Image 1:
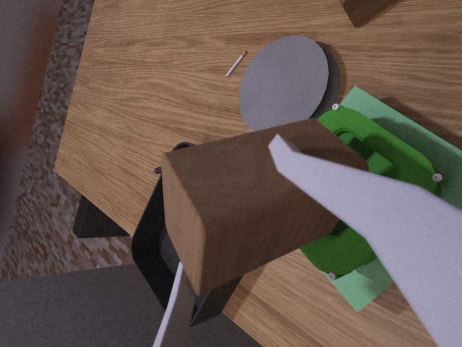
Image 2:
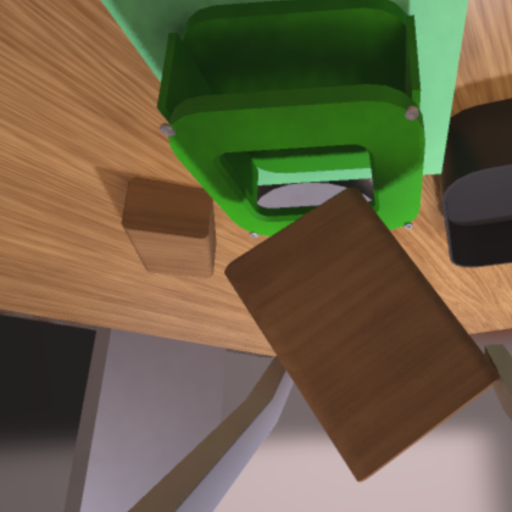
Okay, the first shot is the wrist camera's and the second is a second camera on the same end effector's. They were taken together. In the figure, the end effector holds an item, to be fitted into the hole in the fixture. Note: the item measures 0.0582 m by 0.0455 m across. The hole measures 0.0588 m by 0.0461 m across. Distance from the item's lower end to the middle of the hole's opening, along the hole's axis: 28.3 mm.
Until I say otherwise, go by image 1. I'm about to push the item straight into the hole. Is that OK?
Not yet. Swing the item's tail end 26.9 deg toward the top of the picture and 19.6 deg nearer to the camera, pivoting on its leading end. Then guide it straight in.
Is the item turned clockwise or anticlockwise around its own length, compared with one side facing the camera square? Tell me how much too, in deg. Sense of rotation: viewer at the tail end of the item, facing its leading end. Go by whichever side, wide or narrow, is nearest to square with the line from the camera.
anticlockwise, 33.2 deg
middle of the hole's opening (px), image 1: (337, 182)
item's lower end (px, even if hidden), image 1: (320, 177)
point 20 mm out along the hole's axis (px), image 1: (325, 179)
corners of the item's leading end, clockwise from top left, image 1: (311, 115), (372, 165), (328, 235), (285, 185)
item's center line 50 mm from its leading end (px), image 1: (247, 204)
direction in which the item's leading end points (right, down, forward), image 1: [0.87, -0.26, 0.42]
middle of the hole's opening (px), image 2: (305, 189)
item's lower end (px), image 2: (304, 248)
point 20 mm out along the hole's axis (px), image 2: (304, 230)
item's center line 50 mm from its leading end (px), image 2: (372, 345)
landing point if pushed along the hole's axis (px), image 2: (305, 189)
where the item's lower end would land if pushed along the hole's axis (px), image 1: (337, 182)
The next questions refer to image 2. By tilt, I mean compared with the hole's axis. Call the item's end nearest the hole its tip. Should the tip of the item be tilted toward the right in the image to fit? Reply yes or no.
yes
